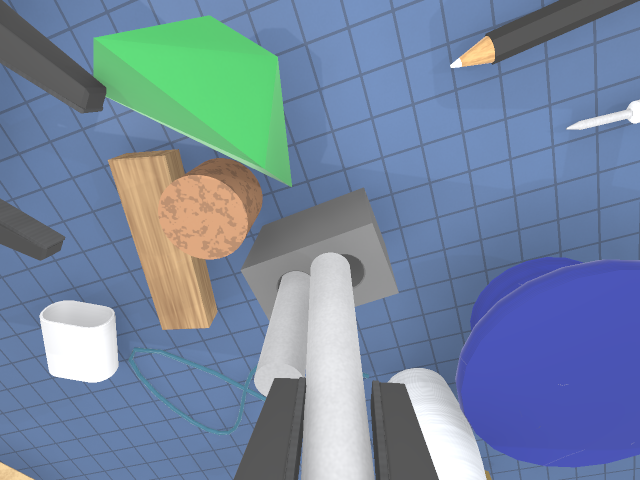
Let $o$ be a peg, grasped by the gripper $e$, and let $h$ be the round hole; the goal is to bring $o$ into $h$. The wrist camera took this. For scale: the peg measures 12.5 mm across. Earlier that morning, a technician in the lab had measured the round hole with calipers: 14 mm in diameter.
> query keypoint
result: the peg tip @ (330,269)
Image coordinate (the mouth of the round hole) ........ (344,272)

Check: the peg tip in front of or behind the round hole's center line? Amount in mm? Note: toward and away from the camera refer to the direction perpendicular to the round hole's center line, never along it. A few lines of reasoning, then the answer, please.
Tip at (330,269), round hole at (344,272)
Gap along the axis ≈ 9.6 mm
Pushed straight in, it lands at (330,255)
Its miss has a component of 17.4 px toward the viewer
Scale that way ≈ 2.57 px/mm
Offset = 17.4 / 2.57 = 6.8 mm
Answer: 6.8 mm in front

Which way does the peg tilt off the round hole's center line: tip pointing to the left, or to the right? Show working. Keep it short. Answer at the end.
Tip at (330,269)
50 mm back along its center line: (335,416)
If it were straight, that would be at (325,397)
The difference has a component of 10.0 px to the right
At about 5.17 px/mm, that's 10.0 / 5.17 = 1.9 mm
Its rear end leans asin(1.9 / 50) = 2° that way, so its tip points to the left
Answer: Left

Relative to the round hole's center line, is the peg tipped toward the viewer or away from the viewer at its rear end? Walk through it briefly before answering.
Tip at (330,269)
50 mm back along its center line: (335,416)
If it were straight, that would be at (325,397)
The difference has a component of 20.9 px away from the viewer
At about 3.72 px/mm, that's 20.9 / 3.72 = 5.6 mm
Its rear end leans asin(5.6 / 50) = 6° that way, so its tip points toward the viewer
Answer: Away
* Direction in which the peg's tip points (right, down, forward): [0.00, -0.51, 0.86]
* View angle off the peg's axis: 35°
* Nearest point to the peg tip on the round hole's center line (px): (344,287)
